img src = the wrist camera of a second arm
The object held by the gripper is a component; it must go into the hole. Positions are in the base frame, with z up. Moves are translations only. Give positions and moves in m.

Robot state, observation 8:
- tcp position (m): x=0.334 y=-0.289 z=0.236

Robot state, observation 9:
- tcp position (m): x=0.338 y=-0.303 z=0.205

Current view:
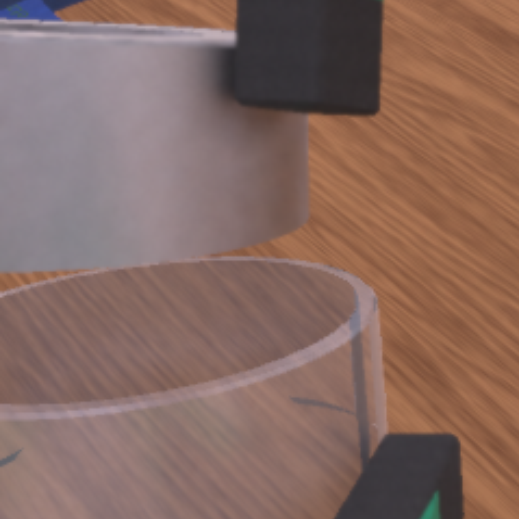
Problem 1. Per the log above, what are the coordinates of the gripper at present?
x=0.338 y=-0.303 z=0.205

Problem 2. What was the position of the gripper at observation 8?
x=0.334 y=-0.289 z=0.236
